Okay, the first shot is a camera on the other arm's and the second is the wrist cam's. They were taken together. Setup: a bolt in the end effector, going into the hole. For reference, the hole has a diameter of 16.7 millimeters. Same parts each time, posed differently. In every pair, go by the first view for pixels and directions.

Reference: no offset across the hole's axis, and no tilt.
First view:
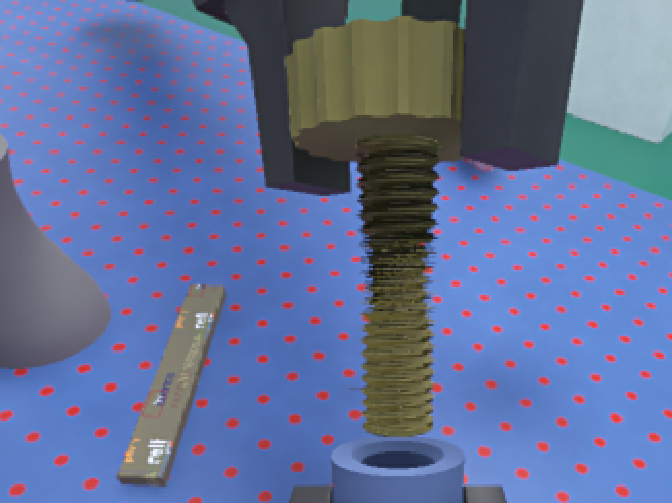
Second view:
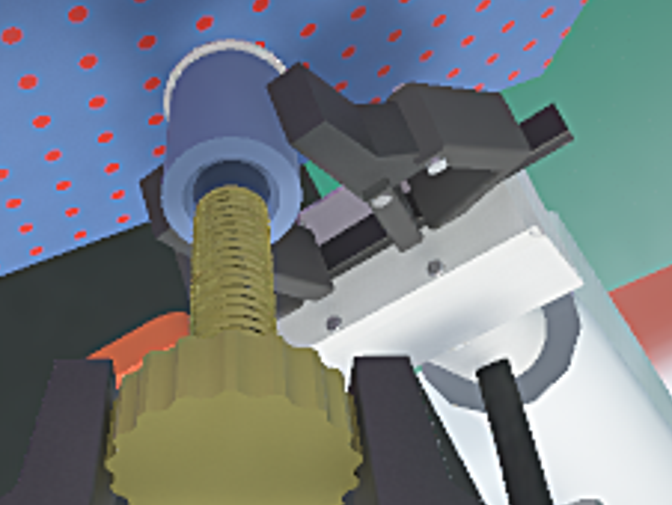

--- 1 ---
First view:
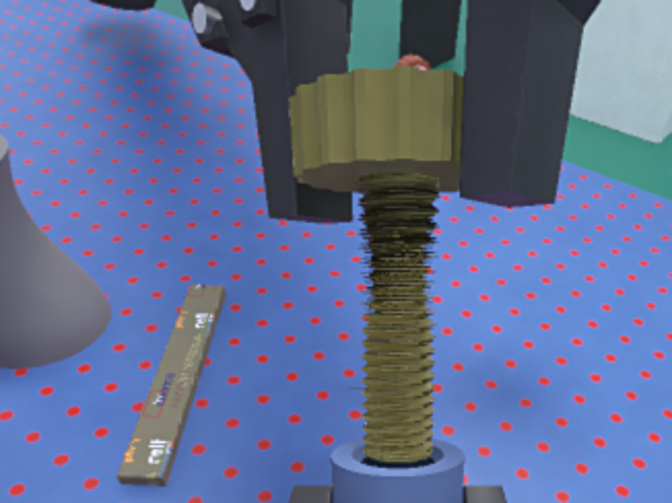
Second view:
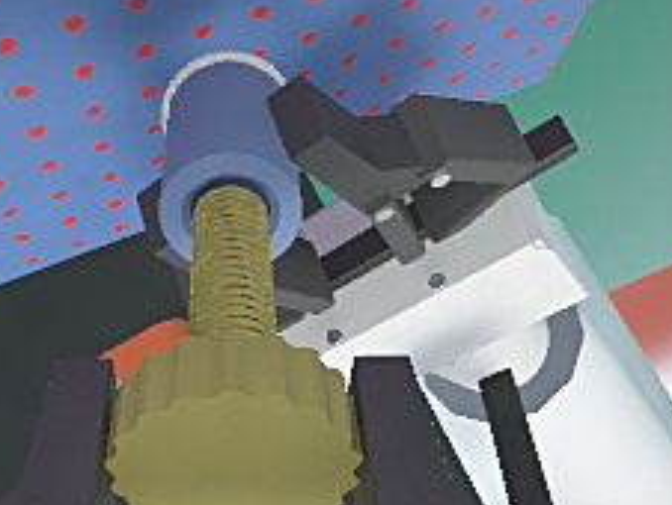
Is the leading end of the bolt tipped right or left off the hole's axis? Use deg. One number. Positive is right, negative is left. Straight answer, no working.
0
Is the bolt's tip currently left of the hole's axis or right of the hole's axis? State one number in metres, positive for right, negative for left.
0.000
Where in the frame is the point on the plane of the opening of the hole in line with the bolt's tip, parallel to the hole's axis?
(398, 453)

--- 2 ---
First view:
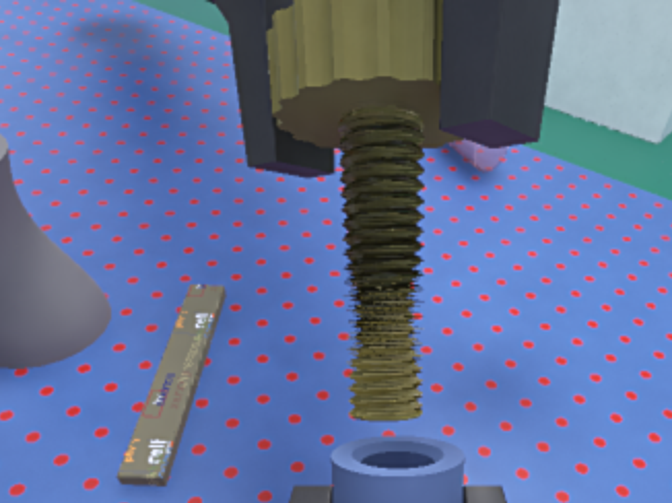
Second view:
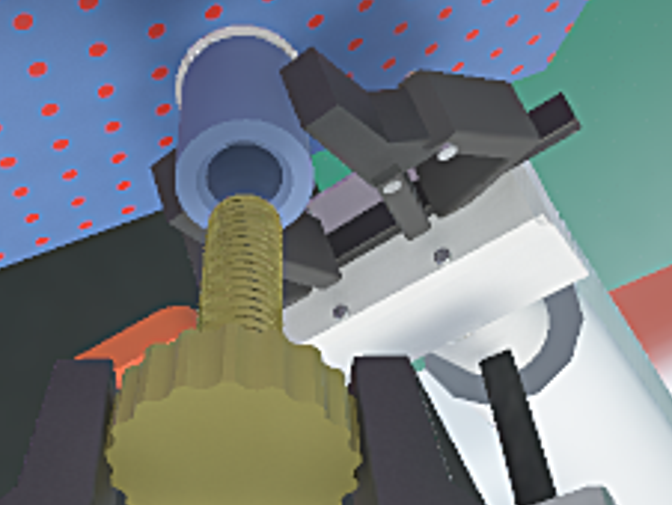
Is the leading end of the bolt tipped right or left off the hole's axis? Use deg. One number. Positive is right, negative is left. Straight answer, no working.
1
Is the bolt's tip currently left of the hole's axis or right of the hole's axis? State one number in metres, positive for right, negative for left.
-0.003
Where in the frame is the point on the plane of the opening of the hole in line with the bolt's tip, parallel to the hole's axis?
(386, 458)

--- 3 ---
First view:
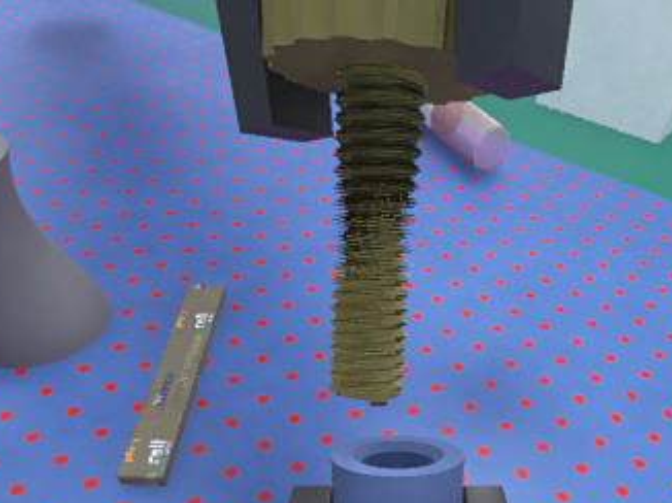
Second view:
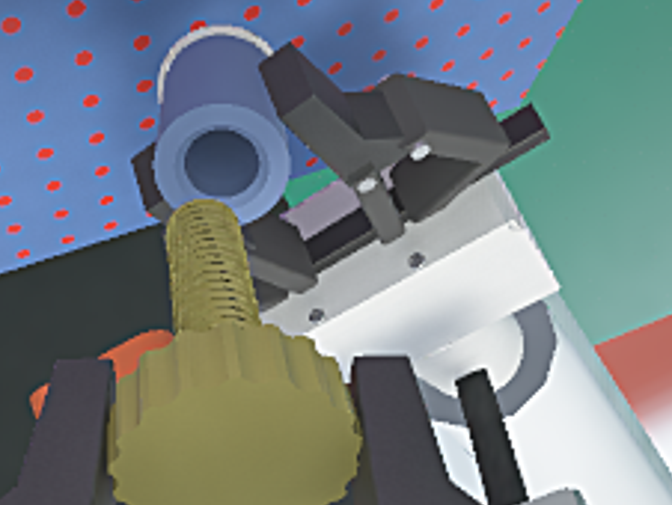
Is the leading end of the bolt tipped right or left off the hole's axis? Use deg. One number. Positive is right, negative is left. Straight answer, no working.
-4
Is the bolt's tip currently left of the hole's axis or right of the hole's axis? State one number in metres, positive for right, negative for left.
-0.007
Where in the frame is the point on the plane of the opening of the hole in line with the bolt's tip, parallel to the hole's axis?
(367, 456)
